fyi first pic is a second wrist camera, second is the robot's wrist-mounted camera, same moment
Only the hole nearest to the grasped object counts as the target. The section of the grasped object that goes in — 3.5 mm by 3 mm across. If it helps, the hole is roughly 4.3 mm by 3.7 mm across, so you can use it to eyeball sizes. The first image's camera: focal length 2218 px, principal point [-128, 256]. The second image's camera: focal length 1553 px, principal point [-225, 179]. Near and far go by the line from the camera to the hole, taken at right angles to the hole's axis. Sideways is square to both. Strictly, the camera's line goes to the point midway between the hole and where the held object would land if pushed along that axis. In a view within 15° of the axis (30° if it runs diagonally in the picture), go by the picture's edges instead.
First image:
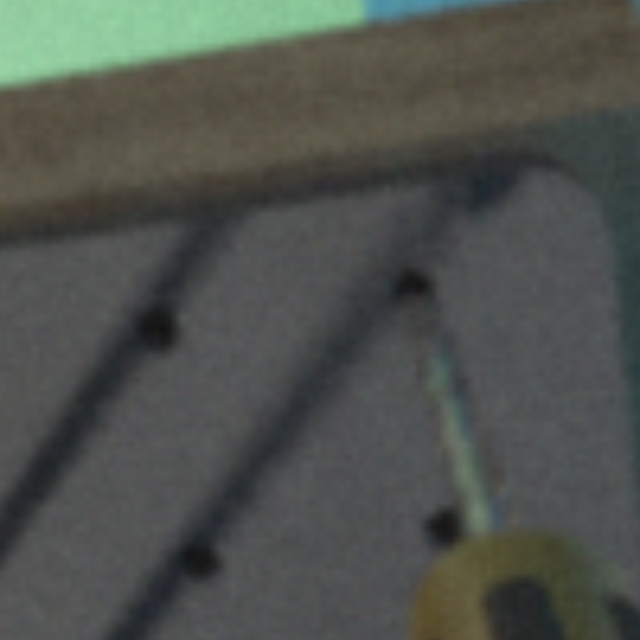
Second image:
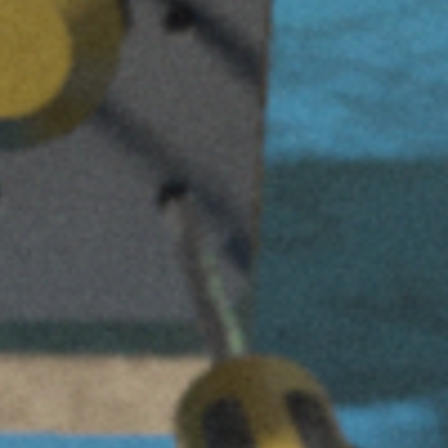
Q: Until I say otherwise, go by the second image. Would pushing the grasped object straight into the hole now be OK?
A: Yes. It's lined up and straight, so push it straight in.
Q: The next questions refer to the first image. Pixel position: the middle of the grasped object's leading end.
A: [420, 311]
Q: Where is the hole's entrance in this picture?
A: [416, 292]
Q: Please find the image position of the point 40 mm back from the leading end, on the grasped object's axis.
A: [492, 536]
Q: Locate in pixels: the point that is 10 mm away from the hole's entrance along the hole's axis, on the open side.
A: [430, 336]
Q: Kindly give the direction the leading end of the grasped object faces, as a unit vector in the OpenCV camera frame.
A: [0.12, -0.34, 0.93]
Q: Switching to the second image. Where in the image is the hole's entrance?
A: [174, 198]
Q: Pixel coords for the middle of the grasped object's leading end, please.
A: [179, 210]
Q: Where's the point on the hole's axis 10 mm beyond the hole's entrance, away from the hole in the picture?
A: [184, 229]
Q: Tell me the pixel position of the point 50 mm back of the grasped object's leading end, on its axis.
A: [249, 415]
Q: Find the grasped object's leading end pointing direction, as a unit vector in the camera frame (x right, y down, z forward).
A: [0.13, -0.33, 0.94]
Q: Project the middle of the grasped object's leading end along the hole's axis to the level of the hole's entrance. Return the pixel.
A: [174, 197]
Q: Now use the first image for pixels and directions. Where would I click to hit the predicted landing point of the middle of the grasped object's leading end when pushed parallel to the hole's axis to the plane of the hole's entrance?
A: [413, 291]
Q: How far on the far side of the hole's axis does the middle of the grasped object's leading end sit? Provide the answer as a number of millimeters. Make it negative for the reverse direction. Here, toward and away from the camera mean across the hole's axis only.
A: -0.1
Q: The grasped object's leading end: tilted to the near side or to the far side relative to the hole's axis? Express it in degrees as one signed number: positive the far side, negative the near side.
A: 0
